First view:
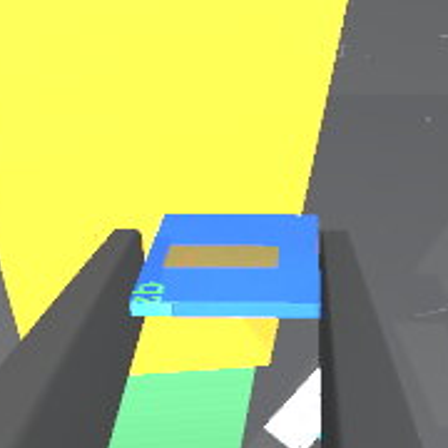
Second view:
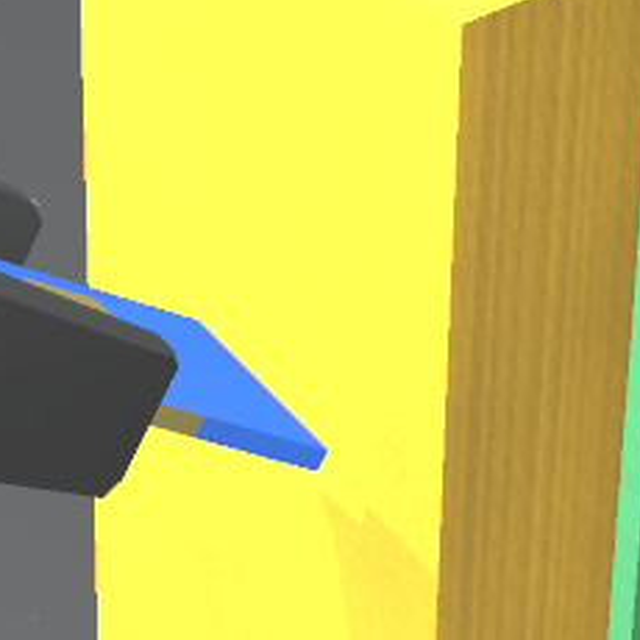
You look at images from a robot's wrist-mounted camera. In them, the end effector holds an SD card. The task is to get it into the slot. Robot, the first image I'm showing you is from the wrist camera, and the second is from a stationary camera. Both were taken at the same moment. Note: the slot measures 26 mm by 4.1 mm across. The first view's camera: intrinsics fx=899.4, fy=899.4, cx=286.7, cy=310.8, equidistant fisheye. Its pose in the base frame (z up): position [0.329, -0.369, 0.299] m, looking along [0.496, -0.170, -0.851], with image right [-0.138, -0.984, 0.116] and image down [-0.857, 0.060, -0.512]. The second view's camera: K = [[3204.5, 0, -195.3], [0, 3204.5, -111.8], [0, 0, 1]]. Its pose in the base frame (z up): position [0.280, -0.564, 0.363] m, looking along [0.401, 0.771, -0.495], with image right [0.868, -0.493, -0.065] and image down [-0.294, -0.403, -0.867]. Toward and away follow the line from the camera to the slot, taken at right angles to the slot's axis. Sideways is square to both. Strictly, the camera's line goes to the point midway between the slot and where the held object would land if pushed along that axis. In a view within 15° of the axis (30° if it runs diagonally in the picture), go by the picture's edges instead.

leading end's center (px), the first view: x=240, y=219
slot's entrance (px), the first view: x=168, y=231
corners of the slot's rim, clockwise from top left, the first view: x=94, y=228, x=241, y=221, x=240, y=234, x=95, y=242
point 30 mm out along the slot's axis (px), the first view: x=181, y=384
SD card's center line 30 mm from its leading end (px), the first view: x=225, y=303
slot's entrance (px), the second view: x=275, y=431
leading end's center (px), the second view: x=257, y=393
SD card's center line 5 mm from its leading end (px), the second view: x=212, y=380
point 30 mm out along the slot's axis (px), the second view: x=3, y=553
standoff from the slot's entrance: 0.010 m
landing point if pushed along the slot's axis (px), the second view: x=349, y=353
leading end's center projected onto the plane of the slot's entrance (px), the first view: x=233, y=171
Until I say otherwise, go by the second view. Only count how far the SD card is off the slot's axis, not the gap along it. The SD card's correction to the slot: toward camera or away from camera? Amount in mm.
Away from camera, 19 mm.
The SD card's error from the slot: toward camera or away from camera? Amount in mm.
Toward camera, 19 mm.
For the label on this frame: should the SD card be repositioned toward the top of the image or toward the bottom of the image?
Bottom
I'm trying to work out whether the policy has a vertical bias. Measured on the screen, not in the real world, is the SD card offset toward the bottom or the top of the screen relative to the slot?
Top
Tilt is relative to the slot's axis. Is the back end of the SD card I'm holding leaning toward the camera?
Yes.
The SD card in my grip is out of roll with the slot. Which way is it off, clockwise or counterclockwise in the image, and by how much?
Counterclockwise, by 4°.
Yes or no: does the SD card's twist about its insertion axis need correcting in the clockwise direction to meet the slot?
Yes
